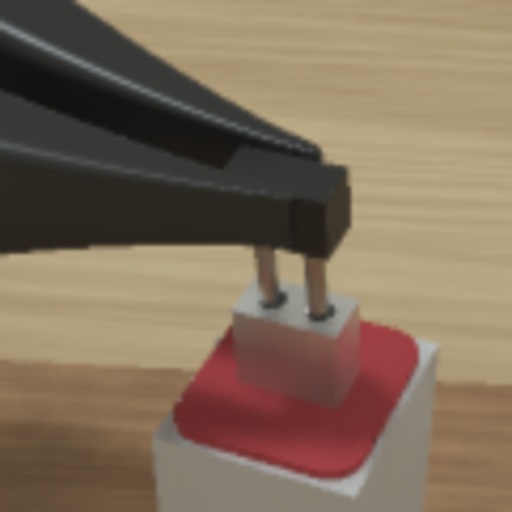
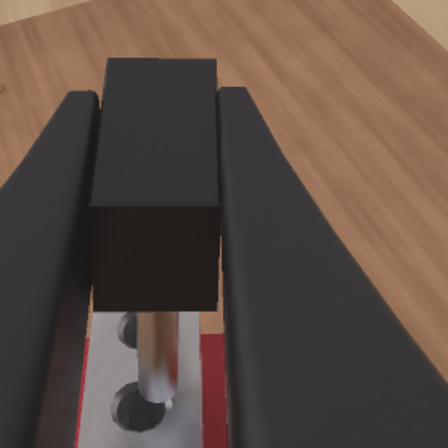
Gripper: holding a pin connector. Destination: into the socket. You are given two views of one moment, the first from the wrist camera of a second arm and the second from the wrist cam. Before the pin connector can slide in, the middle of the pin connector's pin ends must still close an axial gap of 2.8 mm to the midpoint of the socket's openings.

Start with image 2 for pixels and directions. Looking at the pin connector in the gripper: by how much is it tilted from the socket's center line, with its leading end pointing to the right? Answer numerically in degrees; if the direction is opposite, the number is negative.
-2.1
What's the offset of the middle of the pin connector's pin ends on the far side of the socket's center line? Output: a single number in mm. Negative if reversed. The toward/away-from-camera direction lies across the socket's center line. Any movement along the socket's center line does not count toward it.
+0.4
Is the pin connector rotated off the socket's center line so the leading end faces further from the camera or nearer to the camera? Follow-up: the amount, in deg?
further, 1.4°
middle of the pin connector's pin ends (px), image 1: (293, 301)
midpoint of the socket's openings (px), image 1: (295, 305)
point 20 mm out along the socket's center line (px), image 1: (292, 234)
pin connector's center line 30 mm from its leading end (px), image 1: (283, 193)
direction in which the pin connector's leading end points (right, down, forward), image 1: [0.07, 0.64, 0.76]
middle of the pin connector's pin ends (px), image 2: (159, 345)
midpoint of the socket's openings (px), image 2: (143, 365)
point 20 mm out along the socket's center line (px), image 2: (134, 247)
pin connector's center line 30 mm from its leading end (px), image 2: (158, 160)
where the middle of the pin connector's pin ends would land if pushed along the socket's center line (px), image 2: (160, 360)
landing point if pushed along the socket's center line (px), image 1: (294, 311)
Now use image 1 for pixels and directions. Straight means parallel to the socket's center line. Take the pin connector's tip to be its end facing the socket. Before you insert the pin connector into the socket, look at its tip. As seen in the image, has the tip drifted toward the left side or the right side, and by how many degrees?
The right side, 2.0 degrees
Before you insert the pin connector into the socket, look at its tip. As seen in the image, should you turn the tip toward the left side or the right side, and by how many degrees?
The left side, 2.0 degrees
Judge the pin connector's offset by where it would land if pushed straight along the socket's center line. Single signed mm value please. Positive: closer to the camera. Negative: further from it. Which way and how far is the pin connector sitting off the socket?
2.2
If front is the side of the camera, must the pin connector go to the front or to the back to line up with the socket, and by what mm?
To the back, 2.2 mm.
